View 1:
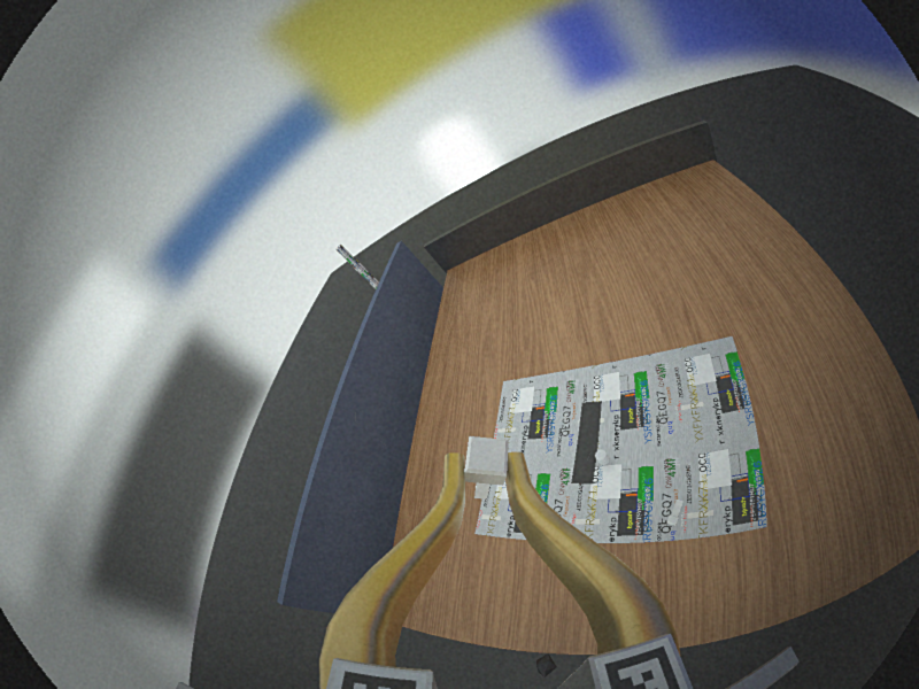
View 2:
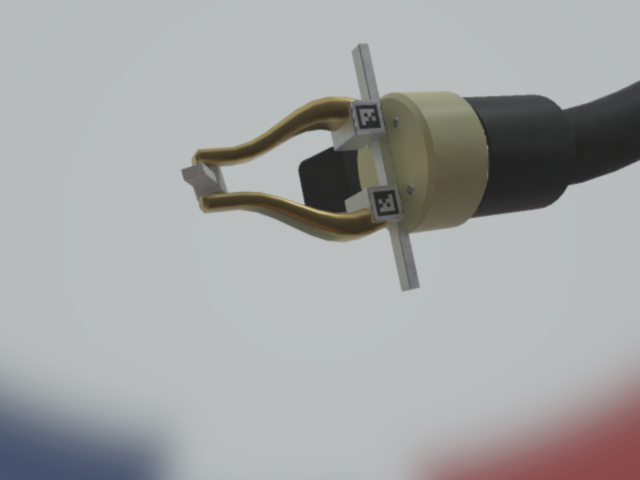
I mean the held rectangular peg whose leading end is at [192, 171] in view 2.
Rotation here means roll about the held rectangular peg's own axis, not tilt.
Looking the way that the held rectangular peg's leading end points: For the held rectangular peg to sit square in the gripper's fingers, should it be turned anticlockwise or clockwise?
anticlockwise
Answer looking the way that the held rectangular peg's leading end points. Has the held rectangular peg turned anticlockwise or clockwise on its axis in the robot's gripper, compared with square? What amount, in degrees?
clockwise, 7.2°
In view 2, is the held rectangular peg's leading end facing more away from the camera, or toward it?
toward
